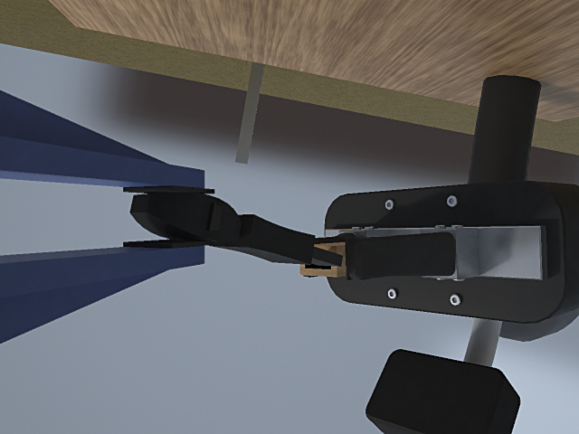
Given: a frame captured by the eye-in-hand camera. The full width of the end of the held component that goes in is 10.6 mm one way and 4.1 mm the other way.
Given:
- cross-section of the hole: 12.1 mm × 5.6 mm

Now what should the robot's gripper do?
Tilt the held component's rear end 14 deg toward the bottom of the picture and 2 deg to the far side, pivoting on its tip. Shift the held component 7.8 mm to the far side. Then slide it straight in.
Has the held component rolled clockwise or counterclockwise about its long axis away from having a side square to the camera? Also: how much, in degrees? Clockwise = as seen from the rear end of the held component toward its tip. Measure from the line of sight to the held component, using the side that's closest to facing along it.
Counterclockwise, 11 deg
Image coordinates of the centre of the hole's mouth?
(317, 260)
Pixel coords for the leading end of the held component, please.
(330, 260)
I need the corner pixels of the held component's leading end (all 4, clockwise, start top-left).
(320, 254), (342, 255), (341, 266), (319, 265)
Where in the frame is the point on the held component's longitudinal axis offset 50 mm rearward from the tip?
(228, 230)
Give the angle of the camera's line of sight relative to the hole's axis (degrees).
40 deg
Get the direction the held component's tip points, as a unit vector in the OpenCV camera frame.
[0.66, 0.24, 0.71]
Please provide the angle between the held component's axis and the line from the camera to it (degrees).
39 deg
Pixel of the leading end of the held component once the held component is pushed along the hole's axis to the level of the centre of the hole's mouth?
(334, 260)
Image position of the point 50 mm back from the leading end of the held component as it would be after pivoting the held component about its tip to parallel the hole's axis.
(224, 272)
